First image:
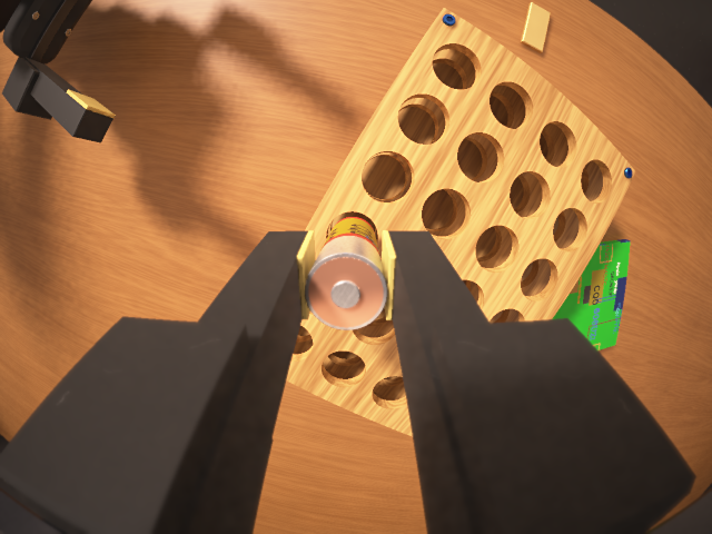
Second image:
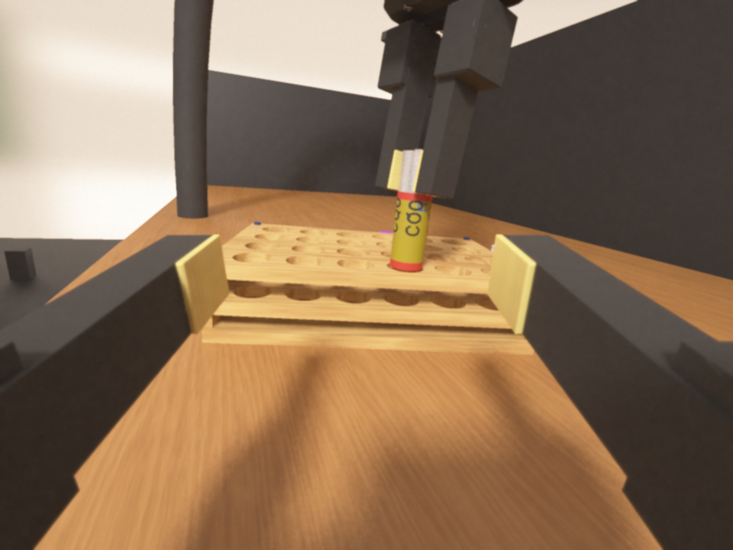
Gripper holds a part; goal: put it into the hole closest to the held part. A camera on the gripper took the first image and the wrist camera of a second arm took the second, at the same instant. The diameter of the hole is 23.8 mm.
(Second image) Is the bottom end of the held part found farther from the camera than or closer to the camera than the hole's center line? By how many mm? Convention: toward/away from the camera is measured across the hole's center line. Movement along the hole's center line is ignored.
0.8 mm farther
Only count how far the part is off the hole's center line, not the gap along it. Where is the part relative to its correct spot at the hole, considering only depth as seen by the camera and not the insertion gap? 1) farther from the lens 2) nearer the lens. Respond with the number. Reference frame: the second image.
1
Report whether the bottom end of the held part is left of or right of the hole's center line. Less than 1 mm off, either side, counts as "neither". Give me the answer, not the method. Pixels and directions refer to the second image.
neither
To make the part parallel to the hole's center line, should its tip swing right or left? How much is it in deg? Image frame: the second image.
0°
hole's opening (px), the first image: (352, 237)
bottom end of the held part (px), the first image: (352, 239)
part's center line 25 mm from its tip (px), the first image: (351, 252)
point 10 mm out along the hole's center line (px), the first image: (351, 241)
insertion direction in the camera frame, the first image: [0.02, -0.27, 0.96]
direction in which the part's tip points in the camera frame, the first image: [0.01, -0.27, 0.96]
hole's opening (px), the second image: (405, 267)
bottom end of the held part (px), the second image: (405, 266)
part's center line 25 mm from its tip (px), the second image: (410, 228)
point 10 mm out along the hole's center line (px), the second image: (406, 251)
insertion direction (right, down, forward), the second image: [-0.09, 0.95, 0.29]
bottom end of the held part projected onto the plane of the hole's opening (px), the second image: (405, 266)
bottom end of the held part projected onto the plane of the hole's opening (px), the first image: (352, 239)
